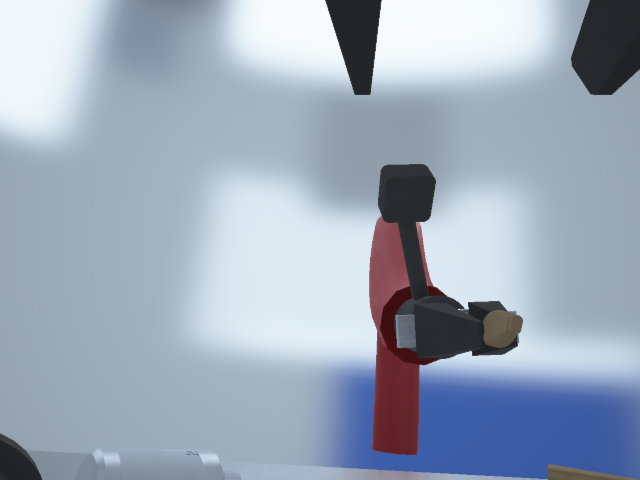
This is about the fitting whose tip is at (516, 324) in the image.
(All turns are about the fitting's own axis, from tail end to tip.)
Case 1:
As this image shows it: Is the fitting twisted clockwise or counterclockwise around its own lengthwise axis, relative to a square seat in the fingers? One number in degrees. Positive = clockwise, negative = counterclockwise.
20
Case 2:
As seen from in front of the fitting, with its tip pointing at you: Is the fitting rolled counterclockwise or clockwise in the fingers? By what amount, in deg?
clockwise, 20°
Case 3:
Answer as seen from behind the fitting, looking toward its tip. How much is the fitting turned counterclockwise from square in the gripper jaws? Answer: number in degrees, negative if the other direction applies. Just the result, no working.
20
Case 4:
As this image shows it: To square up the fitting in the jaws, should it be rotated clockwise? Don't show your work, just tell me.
no
